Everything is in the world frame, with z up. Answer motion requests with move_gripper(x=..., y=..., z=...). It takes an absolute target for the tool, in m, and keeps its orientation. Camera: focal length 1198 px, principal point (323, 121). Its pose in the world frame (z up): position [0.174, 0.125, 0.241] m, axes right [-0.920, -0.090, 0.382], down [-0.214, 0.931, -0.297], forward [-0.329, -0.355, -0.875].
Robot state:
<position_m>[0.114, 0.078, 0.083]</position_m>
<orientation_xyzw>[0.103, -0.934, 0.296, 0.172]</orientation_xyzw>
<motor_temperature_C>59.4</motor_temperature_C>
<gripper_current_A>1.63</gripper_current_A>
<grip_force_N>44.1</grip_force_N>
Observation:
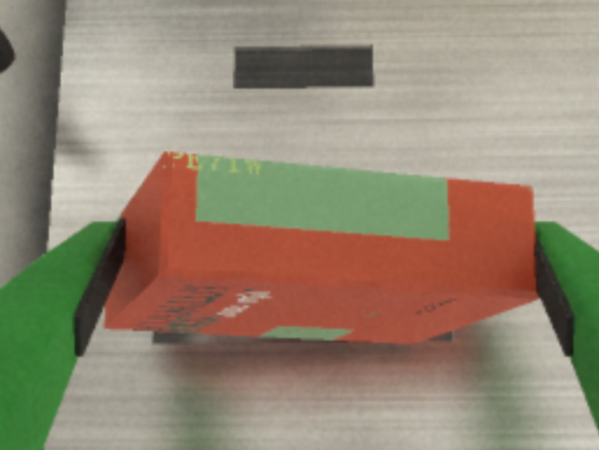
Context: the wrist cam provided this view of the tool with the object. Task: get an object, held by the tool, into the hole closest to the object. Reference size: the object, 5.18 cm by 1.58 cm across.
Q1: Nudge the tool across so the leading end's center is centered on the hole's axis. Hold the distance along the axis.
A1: move_gripper(x=0.109, y=0.075, z=0.085)
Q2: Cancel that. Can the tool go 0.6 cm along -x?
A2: move_gripper(x=0.108, y=0.078, z=0.083)
